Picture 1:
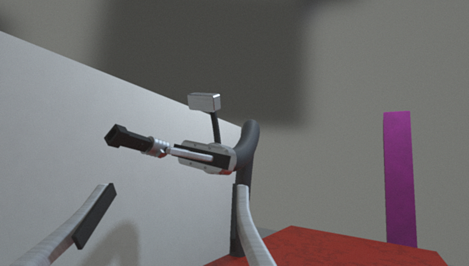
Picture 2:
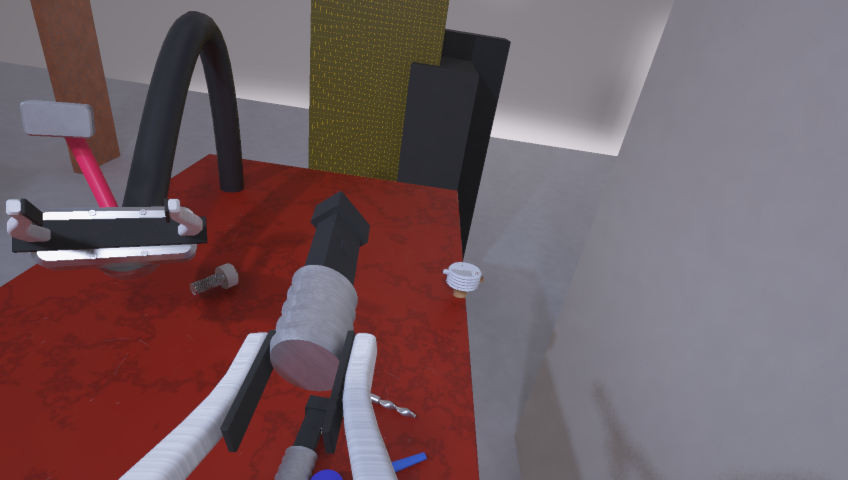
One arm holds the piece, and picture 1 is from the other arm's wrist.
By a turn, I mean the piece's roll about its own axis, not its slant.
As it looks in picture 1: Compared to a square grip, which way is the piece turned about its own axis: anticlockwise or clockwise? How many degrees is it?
31° clockwise
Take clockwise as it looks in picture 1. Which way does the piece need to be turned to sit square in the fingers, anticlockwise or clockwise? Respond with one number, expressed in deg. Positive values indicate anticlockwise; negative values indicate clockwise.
31
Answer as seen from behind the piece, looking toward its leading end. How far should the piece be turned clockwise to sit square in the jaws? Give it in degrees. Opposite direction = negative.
31
